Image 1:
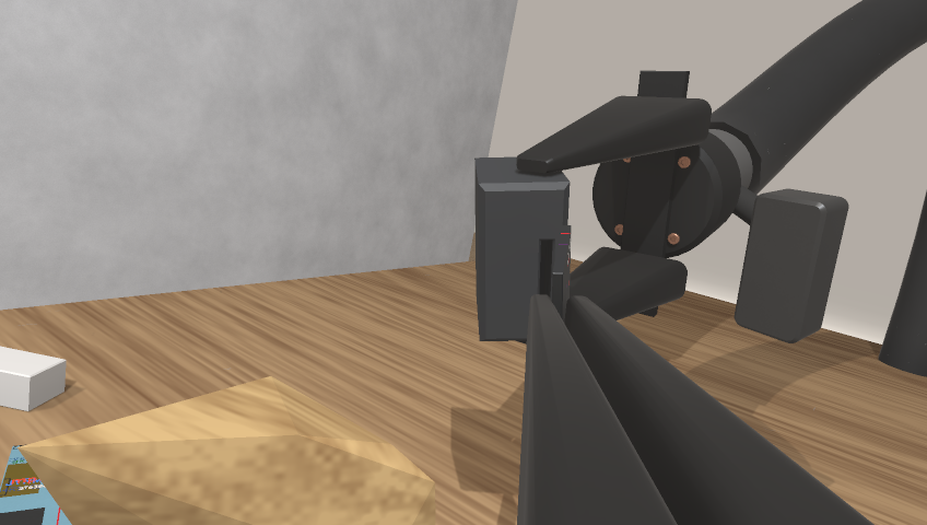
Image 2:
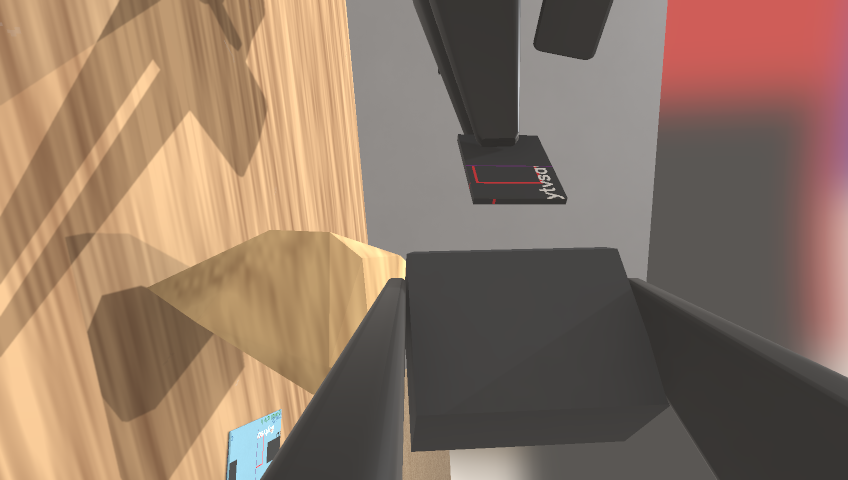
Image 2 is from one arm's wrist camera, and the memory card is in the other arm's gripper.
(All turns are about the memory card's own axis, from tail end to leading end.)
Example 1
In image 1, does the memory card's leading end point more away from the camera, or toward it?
Away
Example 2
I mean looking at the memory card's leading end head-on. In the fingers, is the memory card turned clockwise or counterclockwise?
Clockwise
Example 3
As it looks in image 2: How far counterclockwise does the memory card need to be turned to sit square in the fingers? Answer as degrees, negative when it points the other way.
4.9
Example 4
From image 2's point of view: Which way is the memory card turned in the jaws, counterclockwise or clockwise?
Clockwise
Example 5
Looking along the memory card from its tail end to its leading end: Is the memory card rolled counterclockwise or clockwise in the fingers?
Counterclockwise
